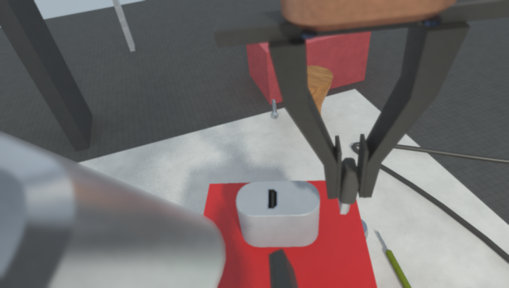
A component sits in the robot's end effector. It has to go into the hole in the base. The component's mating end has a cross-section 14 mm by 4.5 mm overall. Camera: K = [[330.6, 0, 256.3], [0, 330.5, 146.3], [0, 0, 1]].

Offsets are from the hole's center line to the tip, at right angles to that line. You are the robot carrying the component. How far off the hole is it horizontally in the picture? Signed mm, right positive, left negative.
+39.3 mm
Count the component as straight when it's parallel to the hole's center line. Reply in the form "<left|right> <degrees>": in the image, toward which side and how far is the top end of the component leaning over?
right 3.6
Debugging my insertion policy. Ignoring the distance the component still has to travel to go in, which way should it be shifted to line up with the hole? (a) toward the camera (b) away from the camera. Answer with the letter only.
b
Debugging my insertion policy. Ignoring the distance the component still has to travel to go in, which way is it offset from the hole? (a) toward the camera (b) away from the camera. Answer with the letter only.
a
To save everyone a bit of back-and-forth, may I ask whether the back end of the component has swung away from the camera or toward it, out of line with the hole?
Away
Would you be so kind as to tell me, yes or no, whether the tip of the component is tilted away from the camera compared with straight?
No
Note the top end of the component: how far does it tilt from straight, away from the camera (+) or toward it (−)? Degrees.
5.3°
